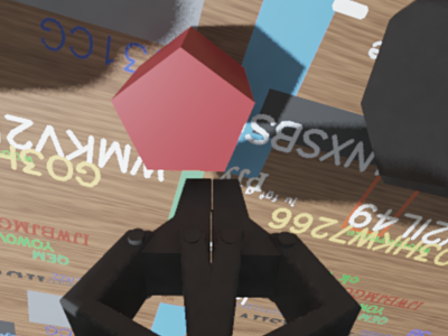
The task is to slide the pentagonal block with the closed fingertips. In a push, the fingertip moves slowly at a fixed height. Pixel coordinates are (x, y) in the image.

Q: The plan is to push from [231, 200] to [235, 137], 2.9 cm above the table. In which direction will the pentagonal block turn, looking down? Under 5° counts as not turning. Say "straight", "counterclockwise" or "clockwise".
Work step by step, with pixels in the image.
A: In the image, it goes mostly up.
The center of mass is at [188, 100]. Projected to the push's height, it's at [185, 113].
The push's line passes right of the center of mass.
Pushing up, right of the center of mass, turns it counterclockwise.
Answer: counterclockwise
